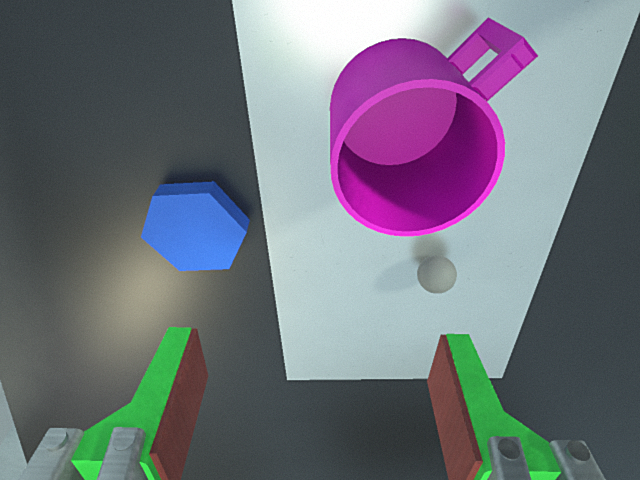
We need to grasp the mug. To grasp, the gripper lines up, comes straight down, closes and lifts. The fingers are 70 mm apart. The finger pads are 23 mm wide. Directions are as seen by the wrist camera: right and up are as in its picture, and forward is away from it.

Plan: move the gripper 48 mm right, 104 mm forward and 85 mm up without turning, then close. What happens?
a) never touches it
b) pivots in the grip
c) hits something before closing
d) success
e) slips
c

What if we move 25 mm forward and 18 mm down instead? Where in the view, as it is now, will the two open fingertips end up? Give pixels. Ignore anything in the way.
[222, 383] and [414, 388]

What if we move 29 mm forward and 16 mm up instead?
[225, 287] and [412, 292]
